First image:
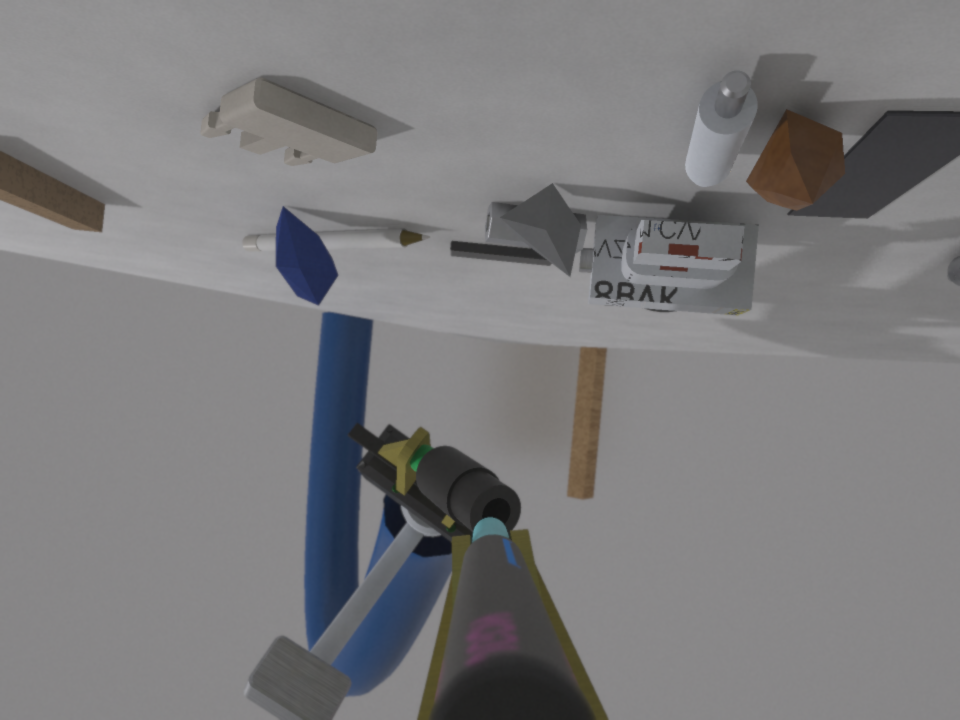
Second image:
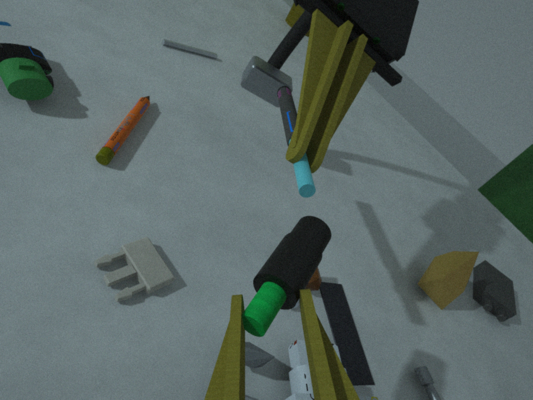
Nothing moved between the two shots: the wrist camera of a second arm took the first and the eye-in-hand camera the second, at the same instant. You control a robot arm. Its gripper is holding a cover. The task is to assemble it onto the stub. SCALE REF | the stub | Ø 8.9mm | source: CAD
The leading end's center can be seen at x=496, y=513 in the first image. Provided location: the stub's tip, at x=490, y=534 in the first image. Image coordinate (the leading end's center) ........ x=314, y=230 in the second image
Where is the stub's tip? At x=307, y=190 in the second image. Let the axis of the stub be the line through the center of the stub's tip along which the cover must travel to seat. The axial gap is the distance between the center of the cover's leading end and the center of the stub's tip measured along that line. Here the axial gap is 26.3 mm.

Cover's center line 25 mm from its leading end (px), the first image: x=461, y=487
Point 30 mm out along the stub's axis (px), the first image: x=489, y=524
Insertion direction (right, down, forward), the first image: [-0.01, -0.14, -0.99]
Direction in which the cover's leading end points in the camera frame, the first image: [0.44, 0.16, -0.88]
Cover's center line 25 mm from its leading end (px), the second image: x=292, y=264
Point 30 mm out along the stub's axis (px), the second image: x=316, y=229
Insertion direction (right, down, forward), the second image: [-0.05, -0.63, 0.78]
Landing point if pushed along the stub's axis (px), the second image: x=306, y=197
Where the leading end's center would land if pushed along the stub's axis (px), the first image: x=498, y=521

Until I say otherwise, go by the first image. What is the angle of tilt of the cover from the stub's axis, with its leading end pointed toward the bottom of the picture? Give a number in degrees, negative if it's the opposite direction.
16

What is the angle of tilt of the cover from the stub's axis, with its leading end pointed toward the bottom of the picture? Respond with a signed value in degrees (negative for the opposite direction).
16

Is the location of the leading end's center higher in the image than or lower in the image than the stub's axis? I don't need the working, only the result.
Higher

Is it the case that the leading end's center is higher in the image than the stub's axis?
Yes

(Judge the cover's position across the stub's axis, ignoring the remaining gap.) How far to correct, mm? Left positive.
2.2 mm

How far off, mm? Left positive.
-2.2 mm

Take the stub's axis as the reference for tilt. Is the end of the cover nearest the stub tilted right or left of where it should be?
right

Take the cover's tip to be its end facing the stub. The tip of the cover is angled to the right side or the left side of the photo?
It is angled to the right side.

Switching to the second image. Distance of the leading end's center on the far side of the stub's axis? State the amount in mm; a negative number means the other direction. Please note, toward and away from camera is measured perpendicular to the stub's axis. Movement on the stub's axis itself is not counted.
4.0

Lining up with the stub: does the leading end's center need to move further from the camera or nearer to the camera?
Nearer
